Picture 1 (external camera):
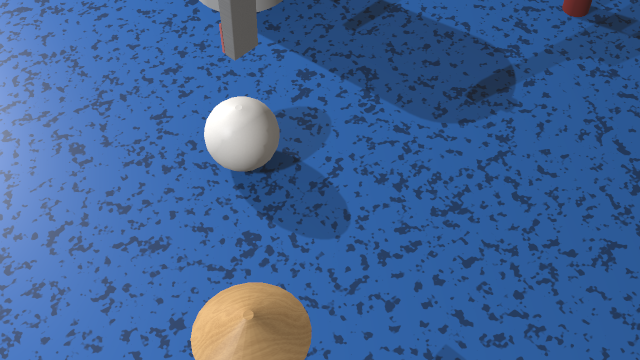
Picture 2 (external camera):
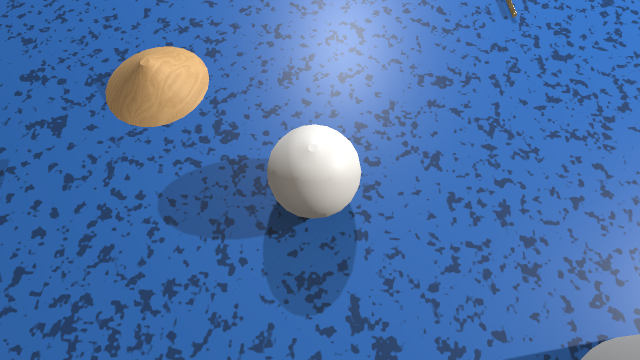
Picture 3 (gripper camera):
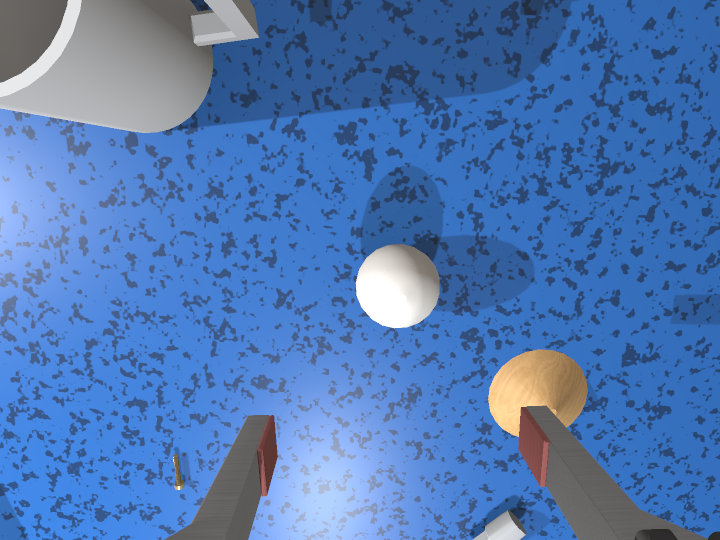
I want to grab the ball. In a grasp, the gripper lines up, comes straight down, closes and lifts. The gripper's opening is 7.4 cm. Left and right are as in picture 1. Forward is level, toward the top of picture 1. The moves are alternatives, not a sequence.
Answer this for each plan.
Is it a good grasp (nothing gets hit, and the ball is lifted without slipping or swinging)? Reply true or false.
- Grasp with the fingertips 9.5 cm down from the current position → false
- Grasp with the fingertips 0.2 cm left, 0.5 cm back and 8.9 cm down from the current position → false
